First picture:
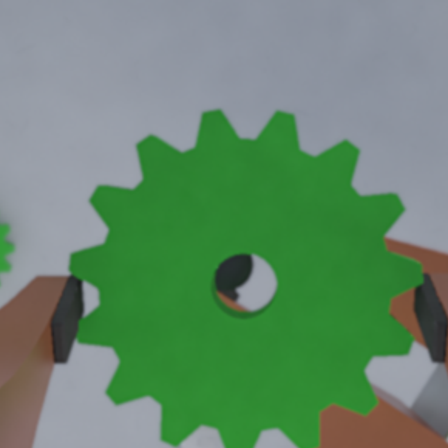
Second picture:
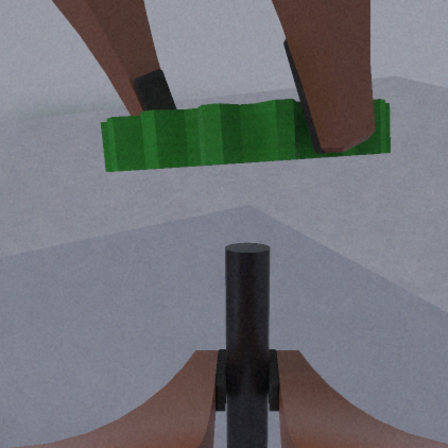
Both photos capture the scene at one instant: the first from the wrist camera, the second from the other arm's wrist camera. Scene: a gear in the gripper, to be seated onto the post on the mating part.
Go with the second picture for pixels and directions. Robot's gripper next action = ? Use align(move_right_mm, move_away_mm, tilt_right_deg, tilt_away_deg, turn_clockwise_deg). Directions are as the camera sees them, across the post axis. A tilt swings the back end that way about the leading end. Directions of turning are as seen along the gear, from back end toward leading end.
align(0.0, 1.6, 4, -6, 0)
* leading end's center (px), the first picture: [245, 280]
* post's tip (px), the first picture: [228, 265]
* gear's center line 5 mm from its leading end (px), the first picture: [244, 284]
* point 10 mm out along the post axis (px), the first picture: [233, 271]
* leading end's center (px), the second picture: [247, 162]
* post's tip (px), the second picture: [247, 247]
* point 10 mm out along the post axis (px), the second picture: [247, 190]
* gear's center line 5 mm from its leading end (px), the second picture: [245, 131]
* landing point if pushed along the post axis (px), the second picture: [247, 249]
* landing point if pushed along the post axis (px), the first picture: [237, 270]
